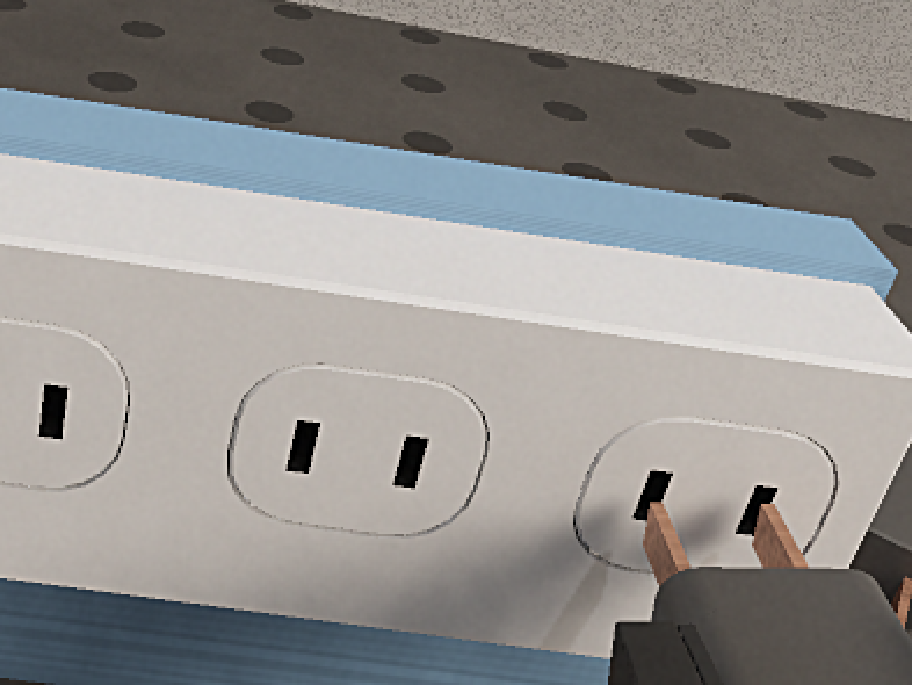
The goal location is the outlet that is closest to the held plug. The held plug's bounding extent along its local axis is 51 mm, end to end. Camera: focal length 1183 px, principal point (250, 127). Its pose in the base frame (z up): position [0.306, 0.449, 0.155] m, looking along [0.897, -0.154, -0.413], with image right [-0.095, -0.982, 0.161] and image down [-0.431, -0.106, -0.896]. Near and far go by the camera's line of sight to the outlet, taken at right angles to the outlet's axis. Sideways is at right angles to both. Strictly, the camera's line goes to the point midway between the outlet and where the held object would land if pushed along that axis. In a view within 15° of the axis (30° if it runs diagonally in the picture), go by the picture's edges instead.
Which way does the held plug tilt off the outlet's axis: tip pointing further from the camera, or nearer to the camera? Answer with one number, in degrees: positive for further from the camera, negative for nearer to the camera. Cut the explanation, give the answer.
0
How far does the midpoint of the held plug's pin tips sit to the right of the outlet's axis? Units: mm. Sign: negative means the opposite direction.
-1
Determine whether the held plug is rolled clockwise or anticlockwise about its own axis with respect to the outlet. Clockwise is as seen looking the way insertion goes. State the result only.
Anticlockwise
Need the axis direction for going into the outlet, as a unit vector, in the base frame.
[0.99, -0.11, 0.00]
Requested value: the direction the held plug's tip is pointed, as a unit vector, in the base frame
[0.99, -0.11, 0.00]
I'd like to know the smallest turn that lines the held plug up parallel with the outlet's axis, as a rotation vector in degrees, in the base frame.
[0, 0, 0]
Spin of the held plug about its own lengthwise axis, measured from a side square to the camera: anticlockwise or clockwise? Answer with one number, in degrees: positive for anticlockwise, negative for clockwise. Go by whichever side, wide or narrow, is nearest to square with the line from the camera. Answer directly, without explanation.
-27
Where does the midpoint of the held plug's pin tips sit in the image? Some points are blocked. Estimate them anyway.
(706, 522)
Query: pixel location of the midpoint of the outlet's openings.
(704, 503)
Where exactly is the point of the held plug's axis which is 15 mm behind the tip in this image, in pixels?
(754, 625)
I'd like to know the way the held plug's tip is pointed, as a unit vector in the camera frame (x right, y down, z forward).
[0.01, -0.42, 0.91]
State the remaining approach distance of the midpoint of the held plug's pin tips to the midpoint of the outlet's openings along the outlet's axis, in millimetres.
2 mm
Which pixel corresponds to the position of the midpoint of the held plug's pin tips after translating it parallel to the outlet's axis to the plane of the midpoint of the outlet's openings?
(700, 507)
